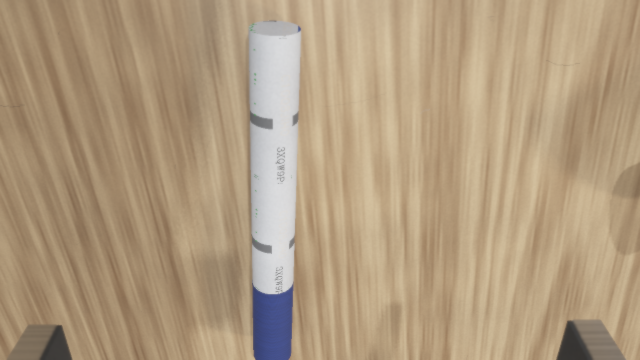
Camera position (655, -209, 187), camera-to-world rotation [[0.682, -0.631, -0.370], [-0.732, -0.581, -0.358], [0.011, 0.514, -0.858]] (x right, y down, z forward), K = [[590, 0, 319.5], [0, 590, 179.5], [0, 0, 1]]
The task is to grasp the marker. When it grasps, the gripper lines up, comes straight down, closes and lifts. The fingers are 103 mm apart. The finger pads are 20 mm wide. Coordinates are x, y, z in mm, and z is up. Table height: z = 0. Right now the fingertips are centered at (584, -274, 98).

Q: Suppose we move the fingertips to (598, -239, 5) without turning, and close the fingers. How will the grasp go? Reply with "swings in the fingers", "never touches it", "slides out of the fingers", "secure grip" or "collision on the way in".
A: secure grip
